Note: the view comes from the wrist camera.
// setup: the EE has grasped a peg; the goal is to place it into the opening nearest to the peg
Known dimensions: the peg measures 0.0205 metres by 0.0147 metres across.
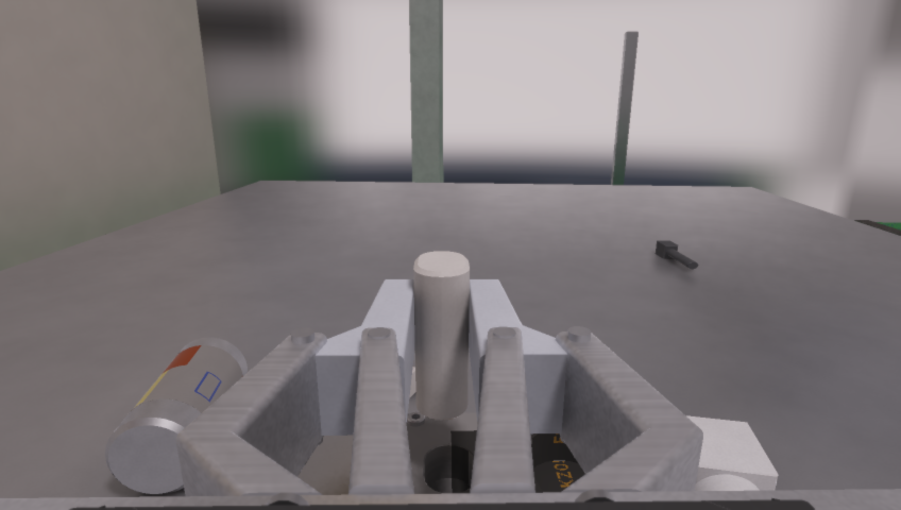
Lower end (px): (442, 401)
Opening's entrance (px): (449, 467)
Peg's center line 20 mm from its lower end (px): (441, 339)
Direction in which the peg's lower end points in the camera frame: [0.00, 0.96, 0.29]
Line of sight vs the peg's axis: 57.5°
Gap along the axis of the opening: 19.0 mm
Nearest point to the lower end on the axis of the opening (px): (449, 410)
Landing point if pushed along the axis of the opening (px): (442, 457)
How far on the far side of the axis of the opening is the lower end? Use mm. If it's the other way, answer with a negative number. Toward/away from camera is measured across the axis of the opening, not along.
4.4
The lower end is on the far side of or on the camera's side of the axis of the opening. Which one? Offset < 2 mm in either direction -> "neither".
Far side
